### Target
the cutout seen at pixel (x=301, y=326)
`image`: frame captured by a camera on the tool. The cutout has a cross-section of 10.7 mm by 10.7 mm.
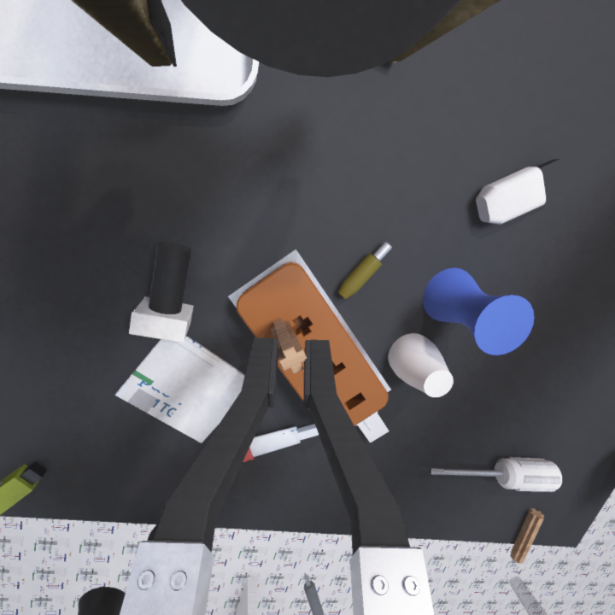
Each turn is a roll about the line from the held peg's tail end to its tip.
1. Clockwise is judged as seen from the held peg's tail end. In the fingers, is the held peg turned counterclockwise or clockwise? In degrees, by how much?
Counterclockwise, 26°
